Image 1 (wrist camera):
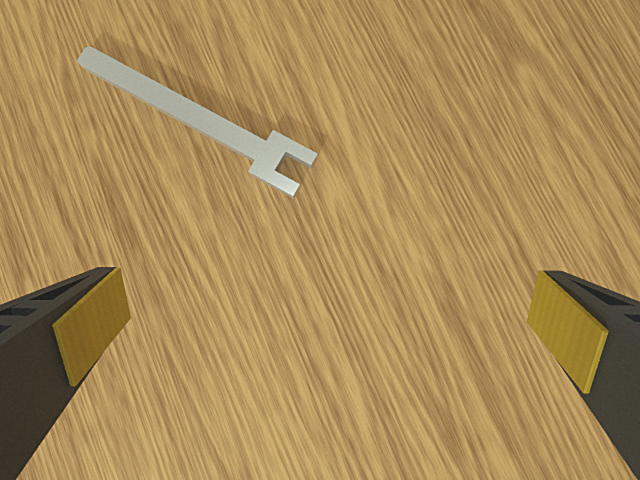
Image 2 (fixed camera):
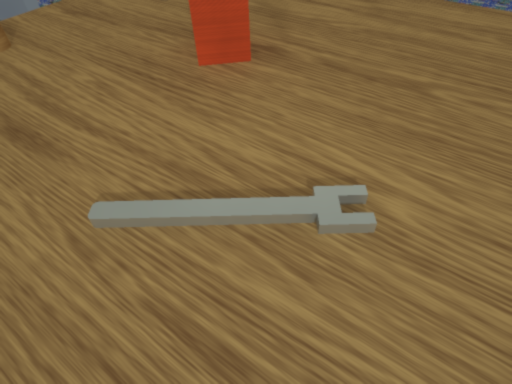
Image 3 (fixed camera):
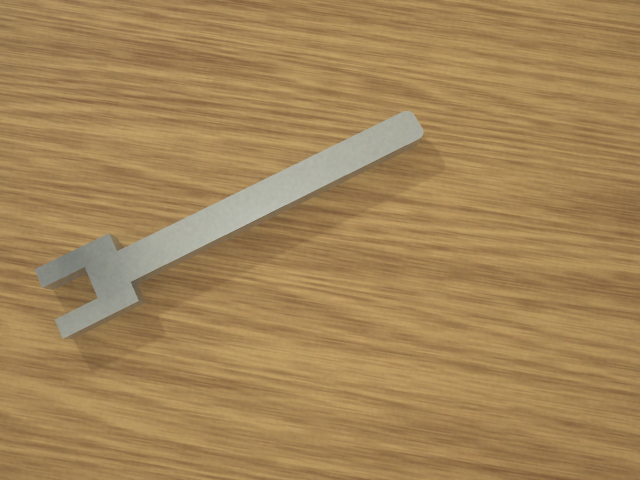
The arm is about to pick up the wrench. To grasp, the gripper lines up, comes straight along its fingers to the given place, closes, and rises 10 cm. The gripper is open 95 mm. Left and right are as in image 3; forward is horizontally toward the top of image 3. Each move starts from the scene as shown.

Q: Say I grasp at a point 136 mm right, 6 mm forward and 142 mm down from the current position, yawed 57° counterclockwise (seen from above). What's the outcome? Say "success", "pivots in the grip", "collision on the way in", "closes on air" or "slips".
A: success

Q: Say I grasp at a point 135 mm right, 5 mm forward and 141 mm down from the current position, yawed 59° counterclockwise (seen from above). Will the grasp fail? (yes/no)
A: no

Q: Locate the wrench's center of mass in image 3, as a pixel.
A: (225, 220)
